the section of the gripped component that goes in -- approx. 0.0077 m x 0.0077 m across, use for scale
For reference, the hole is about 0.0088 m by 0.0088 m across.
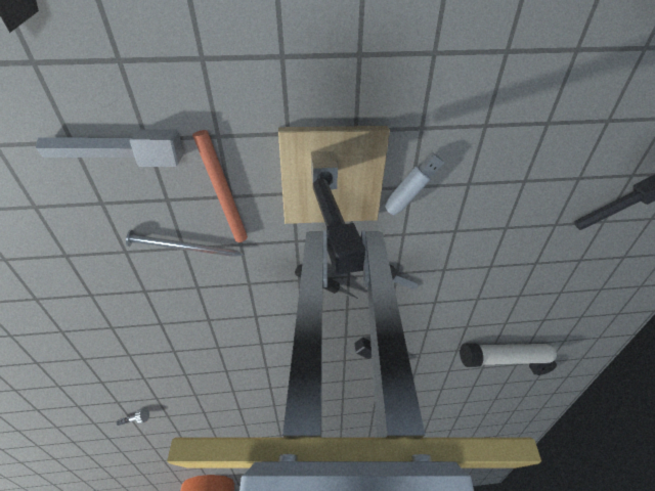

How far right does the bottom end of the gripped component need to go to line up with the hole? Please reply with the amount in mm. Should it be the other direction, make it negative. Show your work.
Tip at (320, 185), hole at (325, 179)
Gap along the axis ≈ 7.7 mm
Pushed straight in, it lands at (318, 178)
Its miss has a component of 6.2 px left
Scale that way ≈ 1.87 px/mm
Offset = 6.2 / 1.87 = 3.3 mm
=> 3.3
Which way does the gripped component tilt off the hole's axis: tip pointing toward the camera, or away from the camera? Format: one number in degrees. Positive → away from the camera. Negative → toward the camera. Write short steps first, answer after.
If it were straight, the gripped component would be seen about 29° from end-on
It's seen about 32° from end-on
Its rear end leans 32 - 29 = 3° away from the camera, so its tip points toward the camera
=> -3
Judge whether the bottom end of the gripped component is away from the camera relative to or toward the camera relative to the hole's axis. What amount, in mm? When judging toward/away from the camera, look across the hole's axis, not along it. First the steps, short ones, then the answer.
Tip at (320, 185), hole at (325, 179)
Gap along the axis ≈ 7.7 mm
Pushed straight in, it lands at (318, 178)
Its miss has a component of 2.2 px toward the camera
Scale that way ≈ 1.68 px/mm
Offset = 2.2 / 1.68 = 1.3 mm
=> toward, 1.3 mm
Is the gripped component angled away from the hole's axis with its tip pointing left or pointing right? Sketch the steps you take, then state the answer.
Tip at (320, 185)
50 mm back along its center line: (344, 246)
If it were straight, that would be at (330, 245)
The difference has a component of 13.6 px right
At about 2.47 px/mm, that's 13.6 / 2.47 = 5.5 mm
Its rear end leans asin(5.5 / 50) = 6° that way, so its tip points left
=> left
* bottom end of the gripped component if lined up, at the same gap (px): (326, 186)
